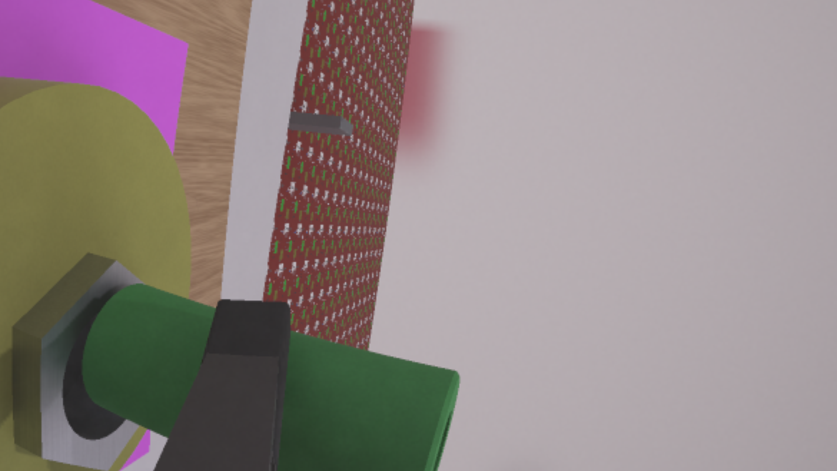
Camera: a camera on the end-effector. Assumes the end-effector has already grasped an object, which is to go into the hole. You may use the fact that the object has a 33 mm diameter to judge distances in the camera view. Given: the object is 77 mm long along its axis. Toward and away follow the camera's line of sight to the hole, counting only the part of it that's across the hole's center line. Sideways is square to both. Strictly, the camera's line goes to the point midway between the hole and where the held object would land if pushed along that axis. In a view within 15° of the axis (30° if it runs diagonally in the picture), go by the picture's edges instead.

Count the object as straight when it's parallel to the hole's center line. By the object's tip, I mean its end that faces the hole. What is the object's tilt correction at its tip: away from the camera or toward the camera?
The tip needs 2° toward the camera.

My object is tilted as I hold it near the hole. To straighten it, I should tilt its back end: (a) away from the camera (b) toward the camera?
a

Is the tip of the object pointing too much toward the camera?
No

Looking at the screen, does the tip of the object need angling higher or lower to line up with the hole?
Lower

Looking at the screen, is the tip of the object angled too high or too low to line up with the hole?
Too high

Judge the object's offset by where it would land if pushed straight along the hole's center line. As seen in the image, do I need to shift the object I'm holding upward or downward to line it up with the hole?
downward

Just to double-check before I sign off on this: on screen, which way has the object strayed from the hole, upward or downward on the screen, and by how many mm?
Upward, 7.7 mm
